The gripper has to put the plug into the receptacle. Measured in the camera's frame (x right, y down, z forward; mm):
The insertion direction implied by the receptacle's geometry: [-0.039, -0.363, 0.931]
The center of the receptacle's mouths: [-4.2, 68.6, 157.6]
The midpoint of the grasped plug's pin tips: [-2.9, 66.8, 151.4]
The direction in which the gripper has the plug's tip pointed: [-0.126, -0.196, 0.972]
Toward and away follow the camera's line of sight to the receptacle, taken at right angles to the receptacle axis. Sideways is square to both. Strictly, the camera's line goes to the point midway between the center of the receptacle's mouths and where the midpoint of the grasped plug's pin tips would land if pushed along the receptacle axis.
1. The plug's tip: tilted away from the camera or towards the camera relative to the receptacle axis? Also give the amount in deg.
Away, 10°

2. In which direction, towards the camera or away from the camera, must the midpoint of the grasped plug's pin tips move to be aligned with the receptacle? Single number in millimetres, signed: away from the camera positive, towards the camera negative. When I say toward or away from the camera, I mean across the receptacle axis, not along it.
3.9

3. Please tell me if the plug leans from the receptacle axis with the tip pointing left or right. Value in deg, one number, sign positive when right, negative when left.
-5

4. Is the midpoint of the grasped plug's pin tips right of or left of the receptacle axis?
Right
